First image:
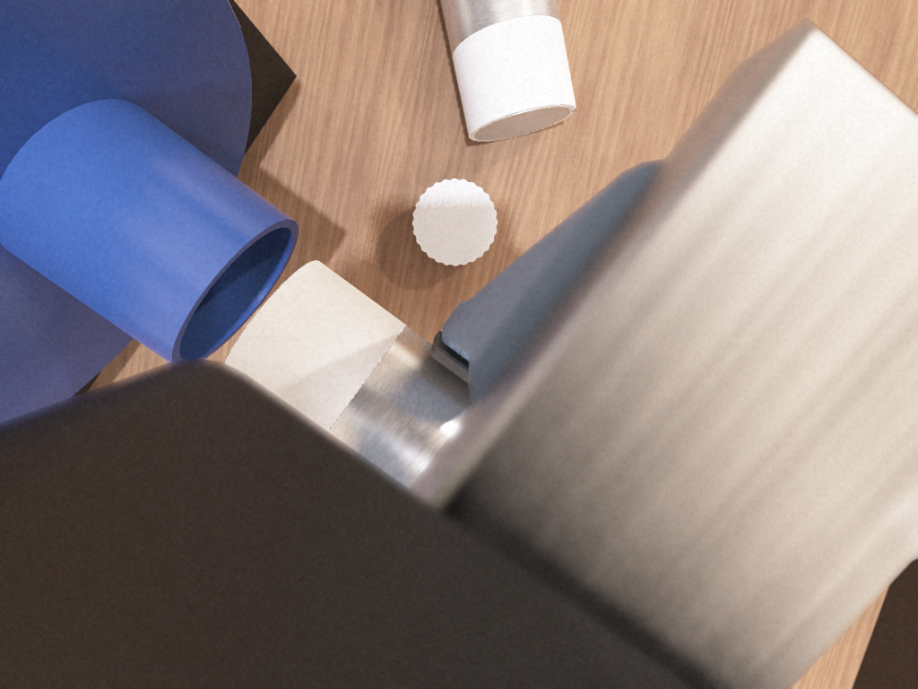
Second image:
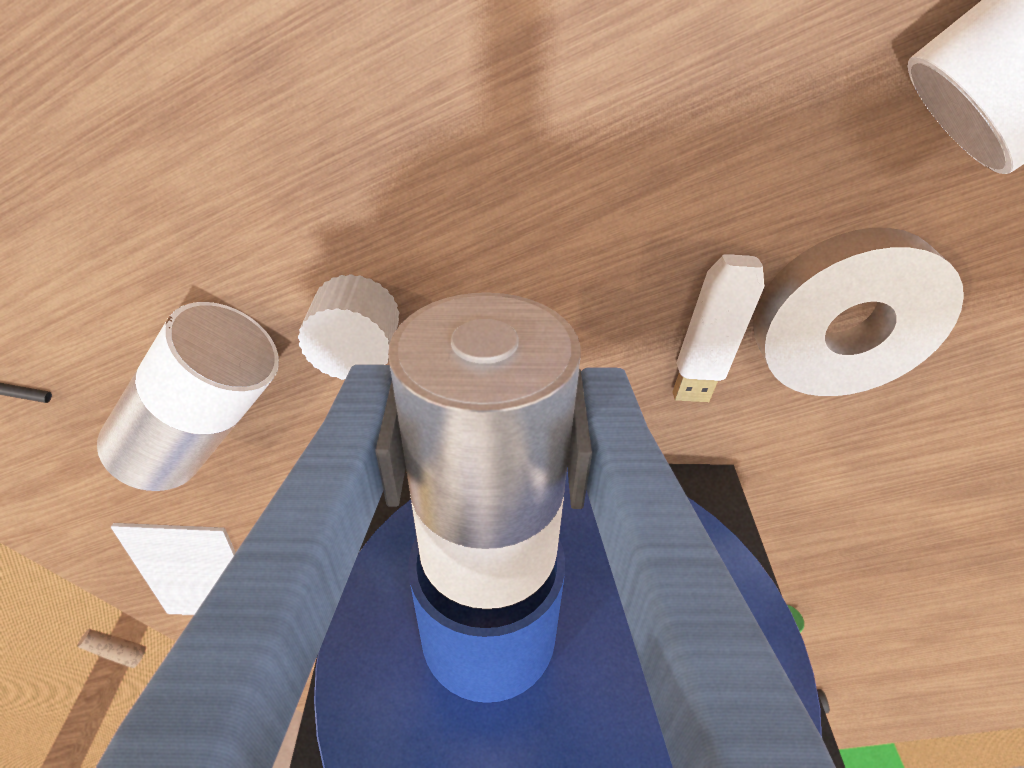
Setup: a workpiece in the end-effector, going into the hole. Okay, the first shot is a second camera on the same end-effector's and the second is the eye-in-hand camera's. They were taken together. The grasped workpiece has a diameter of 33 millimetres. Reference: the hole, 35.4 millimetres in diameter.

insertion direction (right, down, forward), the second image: [-0.01, 0.75, 0.66]
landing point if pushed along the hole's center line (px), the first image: [237, 296]
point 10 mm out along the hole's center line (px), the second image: [486, 536]
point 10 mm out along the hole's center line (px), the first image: [279, 322]
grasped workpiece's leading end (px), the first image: [271, 321]
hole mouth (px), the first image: [240, 294]
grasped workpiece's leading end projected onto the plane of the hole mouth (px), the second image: [488, 563]
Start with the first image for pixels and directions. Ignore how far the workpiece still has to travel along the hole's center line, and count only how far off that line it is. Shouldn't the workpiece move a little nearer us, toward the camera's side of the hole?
No
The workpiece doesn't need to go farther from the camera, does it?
Yes, it does.
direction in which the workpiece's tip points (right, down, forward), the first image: [-0.80, -0.59, -0.09]
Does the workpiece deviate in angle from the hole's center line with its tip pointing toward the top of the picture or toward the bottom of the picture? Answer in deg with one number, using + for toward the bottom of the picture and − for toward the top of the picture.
0
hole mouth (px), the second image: [487, 559]
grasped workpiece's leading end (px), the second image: [488, 544]
